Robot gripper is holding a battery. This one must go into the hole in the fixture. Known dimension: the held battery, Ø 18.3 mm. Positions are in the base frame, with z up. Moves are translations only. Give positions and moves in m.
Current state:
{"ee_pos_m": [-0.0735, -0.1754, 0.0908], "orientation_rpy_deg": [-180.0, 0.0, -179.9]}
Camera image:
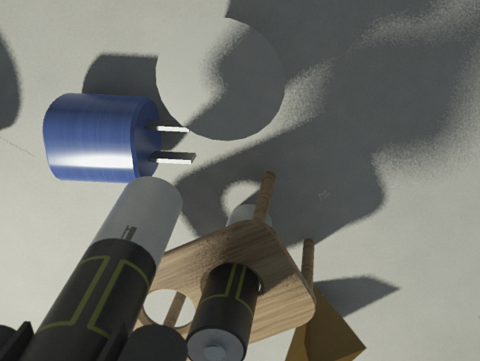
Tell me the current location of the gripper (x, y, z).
[-0.0735, -0.1754, 0.0908]
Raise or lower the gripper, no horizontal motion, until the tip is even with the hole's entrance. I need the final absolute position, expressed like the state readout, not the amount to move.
[-0.0735, -0.1754, 0.0898]
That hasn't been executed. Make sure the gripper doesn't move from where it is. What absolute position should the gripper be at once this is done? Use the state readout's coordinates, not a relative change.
[-0.0735, -0.1754, 0.0908]
